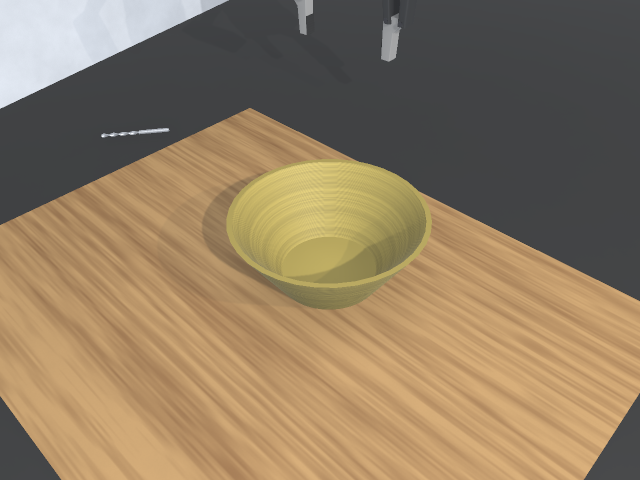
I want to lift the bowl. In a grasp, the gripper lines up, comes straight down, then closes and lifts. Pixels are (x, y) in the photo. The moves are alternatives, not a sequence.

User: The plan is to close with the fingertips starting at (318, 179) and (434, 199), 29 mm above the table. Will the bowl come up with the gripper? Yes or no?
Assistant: No

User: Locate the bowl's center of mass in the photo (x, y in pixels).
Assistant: (328, 247)

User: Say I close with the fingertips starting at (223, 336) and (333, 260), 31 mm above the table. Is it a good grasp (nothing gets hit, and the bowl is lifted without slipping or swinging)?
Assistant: No
